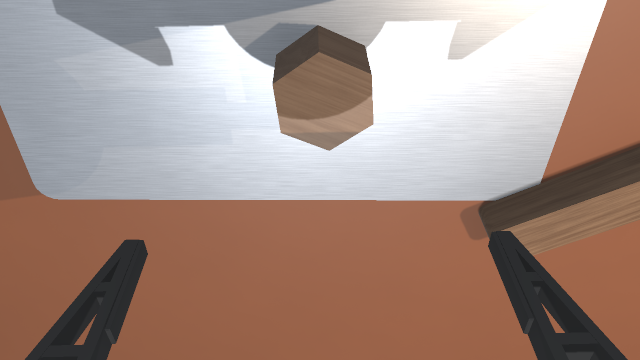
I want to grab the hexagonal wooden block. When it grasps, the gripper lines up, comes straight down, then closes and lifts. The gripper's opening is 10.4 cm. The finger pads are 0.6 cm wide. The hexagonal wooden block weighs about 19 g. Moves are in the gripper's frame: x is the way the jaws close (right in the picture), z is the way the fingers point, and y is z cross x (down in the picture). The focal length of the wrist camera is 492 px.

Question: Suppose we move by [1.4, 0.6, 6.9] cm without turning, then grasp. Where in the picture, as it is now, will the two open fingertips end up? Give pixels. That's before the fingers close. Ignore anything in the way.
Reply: [226, 139] and [472, 134]

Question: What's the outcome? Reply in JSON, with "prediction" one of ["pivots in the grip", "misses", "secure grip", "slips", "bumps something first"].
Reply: {"prediction": "slips"}
